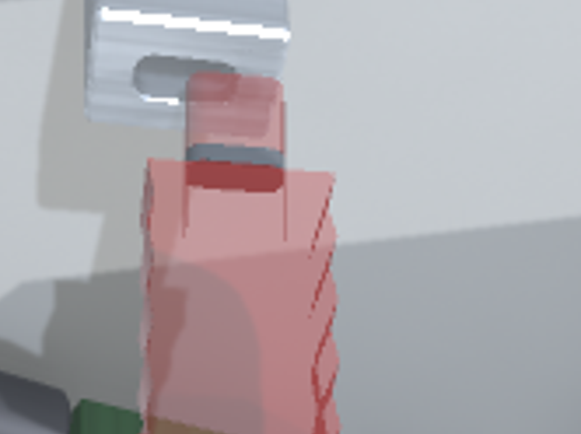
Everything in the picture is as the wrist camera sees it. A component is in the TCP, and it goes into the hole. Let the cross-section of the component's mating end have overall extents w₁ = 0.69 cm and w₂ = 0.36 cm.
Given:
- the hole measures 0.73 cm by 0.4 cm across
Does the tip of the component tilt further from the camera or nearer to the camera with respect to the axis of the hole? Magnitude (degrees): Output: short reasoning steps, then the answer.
If it were straight, the component would be seen about 45° from end-on
It's seen about 56° from end-on
Its back end leans 56 - 45 = 11° further from the camera, so its tip points nearer to the camera
Final answer: nearer, 11 degrees
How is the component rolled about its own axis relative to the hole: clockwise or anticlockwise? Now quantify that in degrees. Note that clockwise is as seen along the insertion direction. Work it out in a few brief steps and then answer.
Across its tip, its midline runs from (185, 84) to (283, 93)
Matched to the hole, that would run from (185, 83) to (282, 94)
So it's rolled about 2° anticlockwise
Final answer: anticlockwise, 2 degrees
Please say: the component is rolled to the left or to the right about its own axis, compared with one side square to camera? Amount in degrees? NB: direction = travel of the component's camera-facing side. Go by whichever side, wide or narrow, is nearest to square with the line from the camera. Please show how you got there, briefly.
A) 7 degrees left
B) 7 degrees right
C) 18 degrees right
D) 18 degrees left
Across its tip, its midline runs from (185, 84) to (283, 93)
Square to the camera, that would run from (185, 87) to (283, 89)
So it's rolled about 7° to the right
Final answer: B
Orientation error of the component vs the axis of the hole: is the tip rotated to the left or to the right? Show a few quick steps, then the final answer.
Tip at (234, 88)
20 mm back along its center line: (235, 351)
If it were straight, that would be at (248, 320)
The difference has a component of 13.4 px to the left
At about 15.07 px/mm, that's 13.4 / 15.07 = 0.9 mm
Its back end leans asin(0.9 / 20) = 3° that way, so its tip points to the right
Final answer: right
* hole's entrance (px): (185, 81)
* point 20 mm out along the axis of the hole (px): (195, 312)
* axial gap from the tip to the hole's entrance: 0.9 mm
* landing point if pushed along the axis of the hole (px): (233, 79)
